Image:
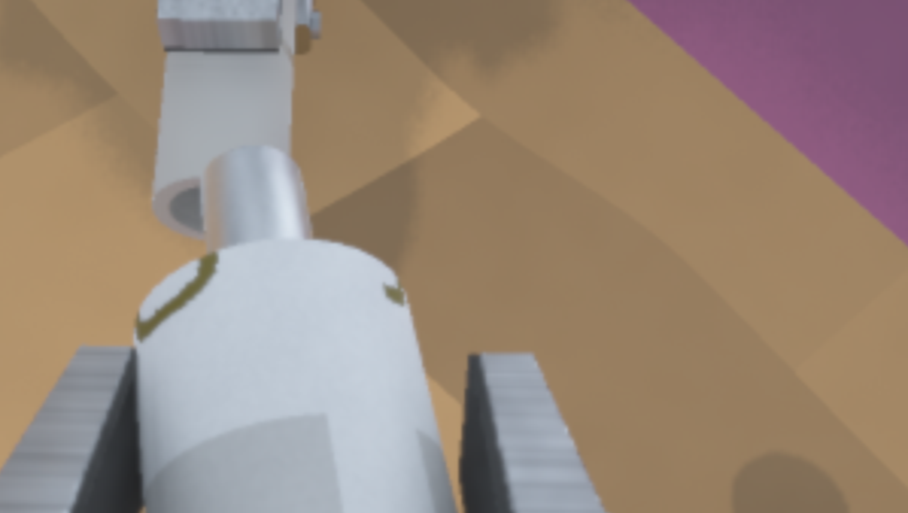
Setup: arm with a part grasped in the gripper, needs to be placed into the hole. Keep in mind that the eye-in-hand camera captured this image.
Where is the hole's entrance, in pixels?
[219, 211]

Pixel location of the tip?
[250, 180]

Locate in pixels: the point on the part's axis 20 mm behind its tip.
[271, 323]

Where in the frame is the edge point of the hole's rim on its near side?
[220, 186]

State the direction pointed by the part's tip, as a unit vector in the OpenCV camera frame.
[-0.15, -0.83, 0.54]

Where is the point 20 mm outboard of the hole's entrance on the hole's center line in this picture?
[209, 359]

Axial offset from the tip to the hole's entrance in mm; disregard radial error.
3.1 mm

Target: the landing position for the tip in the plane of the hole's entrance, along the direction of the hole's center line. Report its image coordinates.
[251, 157]

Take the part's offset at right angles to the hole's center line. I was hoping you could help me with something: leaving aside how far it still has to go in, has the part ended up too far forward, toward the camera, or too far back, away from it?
forward

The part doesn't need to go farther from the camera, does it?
Yes, it does.

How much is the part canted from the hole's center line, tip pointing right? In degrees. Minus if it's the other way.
-9

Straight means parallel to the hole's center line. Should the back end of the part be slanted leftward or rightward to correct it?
It should be slanted leftward.

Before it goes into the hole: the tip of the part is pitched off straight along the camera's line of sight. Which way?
Away from the lens

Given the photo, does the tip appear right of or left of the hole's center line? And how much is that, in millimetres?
3.4 mm right
